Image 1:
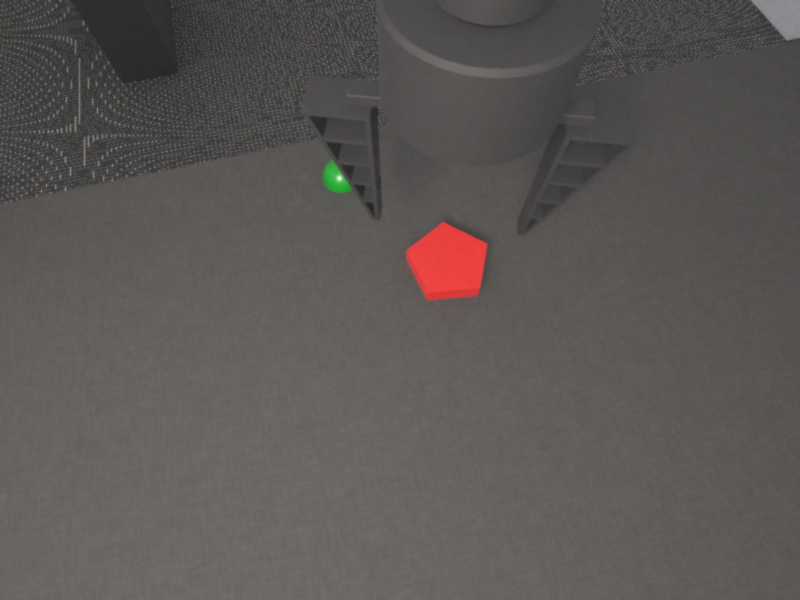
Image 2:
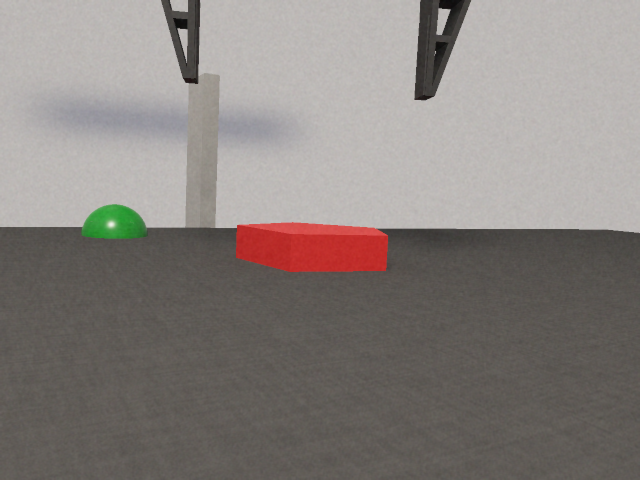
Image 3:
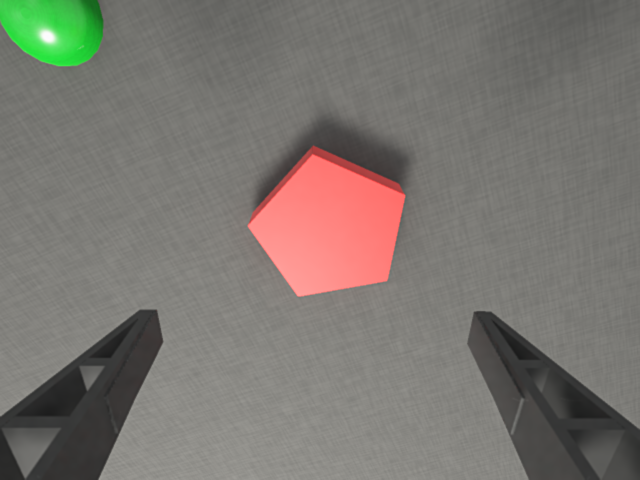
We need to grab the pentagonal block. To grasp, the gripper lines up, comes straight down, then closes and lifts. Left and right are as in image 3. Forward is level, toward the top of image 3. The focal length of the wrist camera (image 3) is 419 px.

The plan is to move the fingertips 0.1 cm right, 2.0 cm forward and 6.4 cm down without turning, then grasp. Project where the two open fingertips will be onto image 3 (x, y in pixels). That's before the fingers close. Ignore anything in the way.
(206, 186) and (429, 188)

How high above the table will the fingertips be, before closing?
0.7 cm

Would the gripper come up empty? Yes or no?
No

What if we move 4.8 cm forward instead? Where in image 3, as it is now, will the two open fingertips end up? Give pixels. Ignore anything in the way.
(126, 165) and (501, 169)

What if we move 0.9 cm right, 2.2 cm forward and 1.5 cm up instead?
(162, 290) and (544, 292)

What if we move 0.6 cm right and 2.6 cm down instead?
(203, 279) and (464, 280)

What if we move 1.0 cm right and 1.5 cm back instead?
(200, 365) and (494, 366)

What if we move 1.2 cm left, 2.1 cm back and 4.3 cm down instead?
(176, 300) and (398, 301)

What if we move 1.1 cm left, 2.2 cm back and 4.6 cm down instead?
(179, 299) and (397, 300)
